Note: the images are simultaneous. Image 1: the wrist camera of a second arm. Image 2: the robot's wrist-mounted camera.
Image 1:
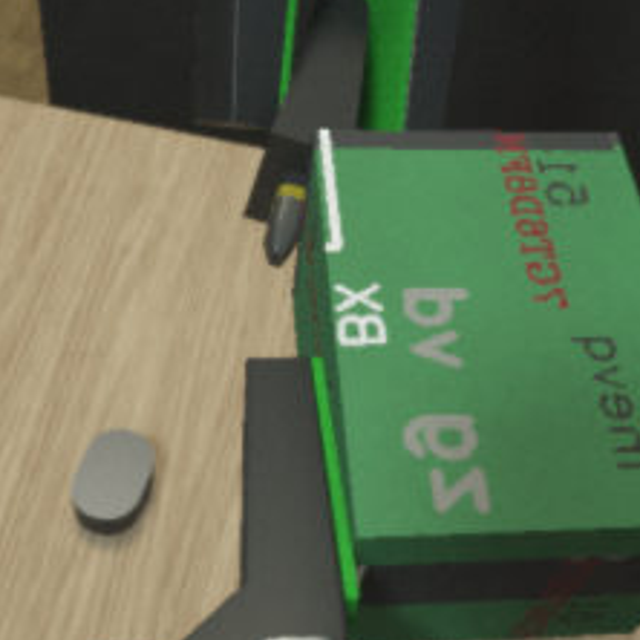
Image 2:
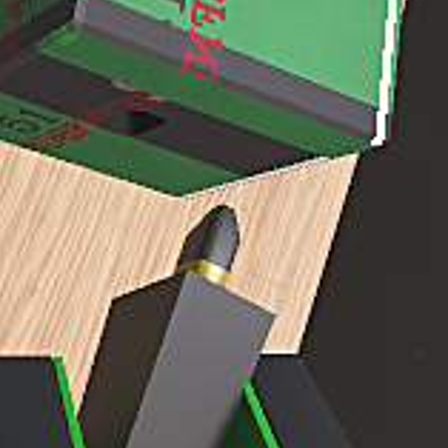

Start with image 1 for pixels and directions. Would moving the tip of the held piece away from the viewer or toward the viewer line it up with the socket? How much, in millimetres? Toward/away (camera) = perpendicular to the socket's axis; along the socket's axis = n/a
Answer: 7.9 mm toward

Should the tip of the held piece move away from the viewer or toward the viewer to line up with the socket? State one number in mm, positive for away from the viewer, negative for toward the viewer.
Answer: -7.9

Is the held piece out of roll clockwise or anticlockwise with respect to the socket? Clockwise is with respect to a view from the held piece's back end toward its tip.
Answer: Anticlockwise

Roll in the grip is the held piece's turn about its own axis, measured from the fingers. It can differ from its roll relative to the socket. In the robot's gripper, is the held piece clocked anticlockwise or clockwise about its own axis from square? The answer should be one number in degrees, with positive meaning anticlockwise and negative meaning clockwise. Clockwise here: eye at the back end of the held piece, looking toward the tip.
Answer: -12

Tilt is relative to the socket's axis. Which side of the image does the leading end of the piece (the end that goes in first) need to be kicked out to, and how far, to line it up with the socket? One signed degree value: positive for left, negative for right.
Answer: -14°

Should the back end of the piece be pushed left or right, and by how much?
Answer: Left, 14°

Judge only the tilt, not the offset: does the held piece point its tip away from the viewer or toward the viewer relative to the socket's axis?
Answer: Toward

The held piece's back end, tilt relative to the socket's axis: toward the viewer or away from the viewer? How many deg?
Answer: 3 degrees away
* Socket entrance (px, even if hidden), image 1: [457, 208]
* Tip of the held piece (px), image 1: [276, 260]
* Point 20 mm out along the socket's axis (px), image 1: [436, 107]
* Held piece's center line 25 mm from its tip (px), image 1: [306, 140]
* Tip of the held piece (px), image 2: [223, 210]
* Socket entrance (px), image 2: [131, 123]
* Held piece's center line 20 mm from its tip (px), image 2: [174, 346]
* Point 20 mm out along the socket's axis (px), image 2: [106, 297]
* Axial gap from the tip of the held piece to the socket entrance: 1.3 mm
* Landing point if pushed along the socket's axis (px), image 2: [224, 200]
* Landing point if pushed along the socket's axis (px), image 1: [277, 267]

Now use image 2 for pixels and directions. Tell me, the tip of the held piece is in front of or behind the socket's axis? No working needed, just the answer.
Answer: Behind

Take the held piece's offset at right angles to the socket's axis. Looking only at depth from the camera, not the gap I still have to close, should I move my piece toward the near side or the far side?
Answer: Toward the near side.

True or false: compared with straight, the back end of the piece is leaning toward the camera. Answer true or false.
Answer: true
